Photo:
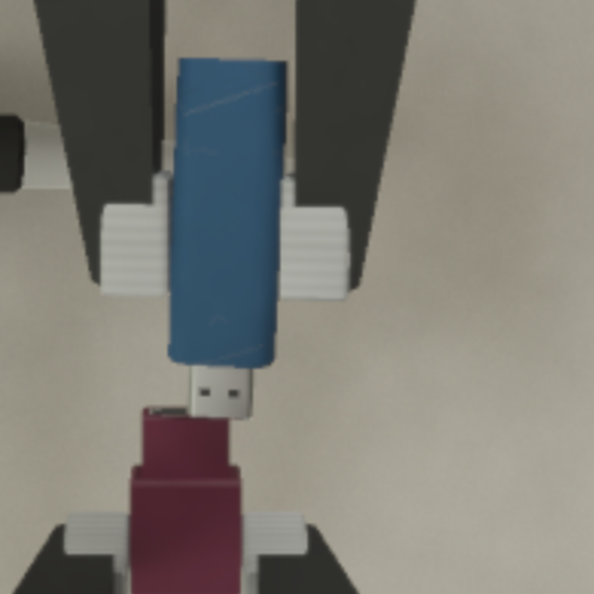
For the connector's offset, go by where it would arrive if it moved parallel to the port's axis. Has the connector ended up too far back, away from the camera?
No

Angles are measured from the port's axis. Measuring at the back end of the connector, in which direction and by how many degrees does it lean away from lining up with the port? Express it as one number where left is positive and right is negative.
-2°

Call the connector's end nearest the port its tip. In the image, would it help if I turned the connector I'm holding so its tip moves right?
Yes

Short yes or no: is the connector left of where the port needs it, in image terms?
No
